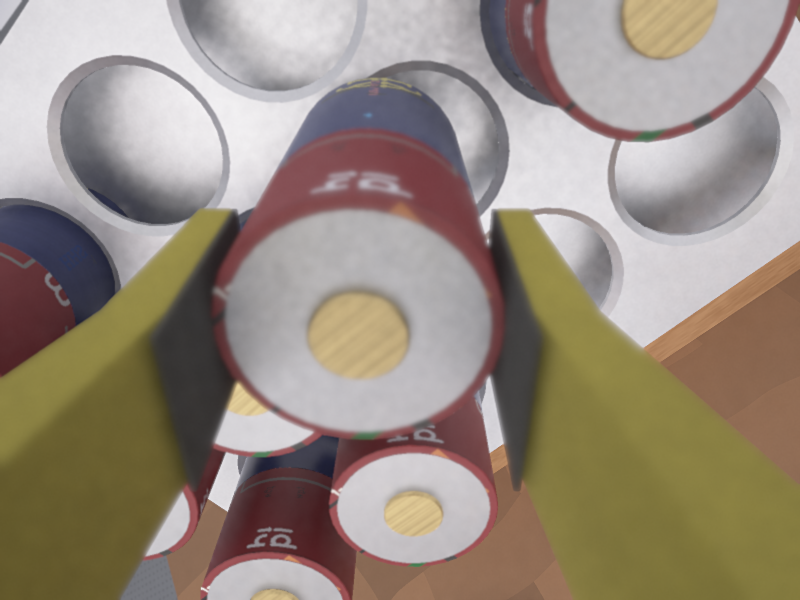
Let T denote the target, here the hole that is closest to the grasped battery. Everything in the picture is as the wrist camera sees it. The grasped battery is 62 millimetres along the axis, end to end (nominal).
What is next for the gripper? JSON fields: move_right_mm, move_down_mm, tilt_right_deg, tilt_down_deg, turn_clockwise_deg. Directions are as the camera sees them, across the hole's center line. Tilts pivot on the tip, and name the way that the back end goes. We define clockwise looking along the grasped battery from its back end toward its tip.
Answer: {"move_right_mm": 8.4, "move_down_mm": 0.2, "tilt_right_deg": -1, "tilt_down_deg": -3, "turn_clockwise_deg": 0}
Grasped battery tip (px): [377, 163]
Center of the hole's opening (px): [419, 157]
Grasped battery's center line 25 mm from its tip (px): [372, 211]
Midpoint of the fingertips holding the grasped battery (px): [366, 274]
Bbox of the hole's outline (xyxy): [338, 71, 500, 232]
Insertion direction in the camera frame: [0.01, -0.47, 0.88]
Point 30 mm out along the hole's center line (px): [421, 202]
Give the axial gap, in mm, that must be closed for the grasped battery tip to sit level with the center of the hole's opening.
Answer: Hard to tell from nearly end-on: probably 3 to 17 mm. A look from the side would help.
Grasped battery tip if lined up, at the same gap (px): [419, 164]
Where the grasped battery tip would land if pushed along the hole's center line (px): [379, 156]
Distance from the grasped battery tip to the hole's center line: 8 mm
